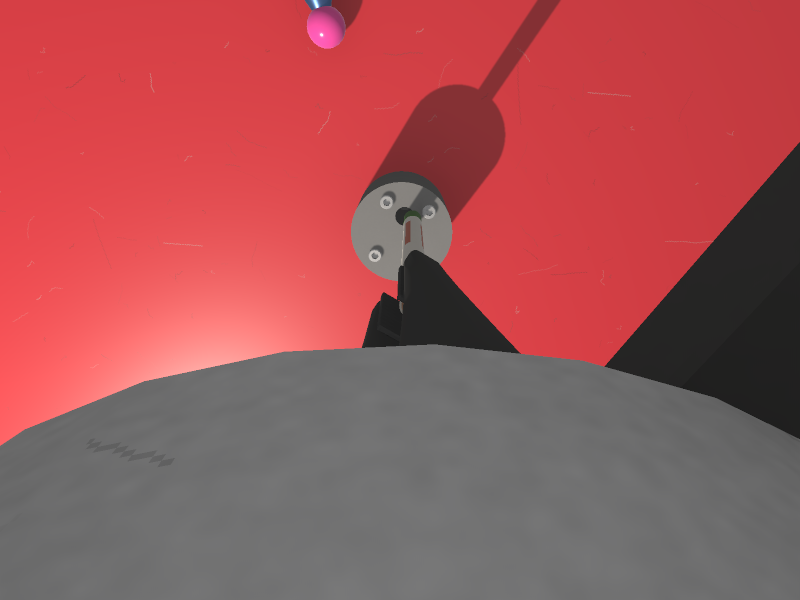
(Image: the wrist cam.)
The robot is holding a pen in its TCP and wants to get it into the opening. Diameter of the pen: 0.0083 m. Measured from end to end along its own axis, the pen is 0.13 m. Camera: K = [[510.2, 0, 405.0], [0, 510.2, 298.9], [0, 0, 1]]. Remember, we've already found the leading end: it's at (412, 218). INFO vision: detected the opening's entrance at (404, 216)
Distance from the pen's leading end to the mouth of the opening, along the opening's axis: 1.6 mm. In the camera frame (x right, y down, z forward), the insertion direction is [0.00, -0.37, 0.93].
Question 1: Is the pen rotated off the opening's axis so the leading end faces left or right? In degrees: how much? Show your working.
Leading end at (412, 218)
50 mm back along its center line: (413, 246)
If it were straight, that would be at (414, 246)
The difference has a component of 1.0 px left
At about 2.58 px/mm, that's 1.0 / 2.58 = 0.4 mm
Its rear end leans asin(0.4 / 50) = 0° that way
Final answer: 0°
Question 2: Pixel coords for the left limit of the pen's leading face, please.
(406, 218)
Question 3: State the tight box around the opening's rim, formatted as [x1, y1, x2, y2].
[395, 206, 414, 225]
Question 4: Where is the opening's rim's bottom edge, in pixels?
(404, 225)
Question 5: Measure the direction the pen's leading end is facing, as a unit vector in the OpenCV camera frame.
[0.01, -0.37, 0.93]
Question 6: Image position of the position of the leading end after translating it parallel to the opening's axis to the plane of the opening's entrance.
(412, 217)
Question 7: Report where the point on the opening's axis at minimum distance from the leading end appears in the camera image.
(404, 217)
